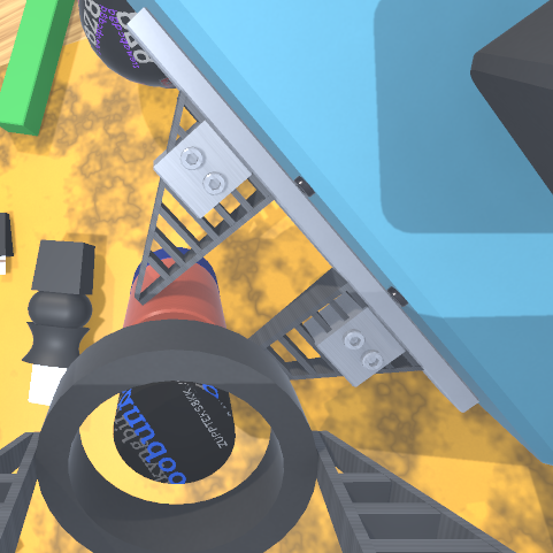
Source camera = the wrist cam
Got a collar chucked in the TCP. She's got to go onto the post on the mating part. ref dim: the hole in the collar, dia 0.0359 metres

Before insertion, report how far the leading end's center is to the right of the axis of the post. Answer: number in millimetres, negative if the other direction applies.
0

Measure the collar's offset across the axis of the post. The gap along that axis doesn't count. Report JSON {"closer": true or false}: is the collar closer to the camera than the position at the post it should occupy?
{"closer": true}

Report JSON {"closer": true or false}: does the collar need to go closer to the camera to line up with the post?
{"closer": false}

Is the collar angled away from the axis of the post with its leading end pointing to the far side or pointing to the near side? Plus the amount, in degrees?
near side, 1°

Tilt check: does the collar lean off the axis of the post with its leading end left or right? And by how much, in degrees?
left, 1°

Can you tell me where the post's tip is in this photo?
[173, 435]

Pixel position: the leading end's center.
[174, 429]

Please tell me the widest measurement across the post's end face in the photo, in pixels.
122 px

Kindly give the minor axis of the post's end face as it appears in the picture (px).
101 px

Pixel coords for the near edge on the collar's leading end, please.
[175, 318]

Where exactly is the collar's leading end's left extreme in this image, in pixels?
[50, 428]

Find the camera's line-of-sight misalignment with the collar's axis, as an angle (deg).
42°

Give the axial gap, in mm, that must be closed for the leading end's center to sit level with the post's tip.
5 mm

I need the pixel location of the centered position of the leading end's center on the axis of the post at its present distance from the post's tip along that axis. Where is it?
[173, 454]

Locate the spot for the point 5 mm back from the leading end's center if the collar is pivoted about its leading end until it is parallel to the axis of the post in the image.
[174, 450]

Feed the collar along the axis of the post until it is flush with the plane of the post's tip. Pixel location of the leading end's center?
[174, 412]
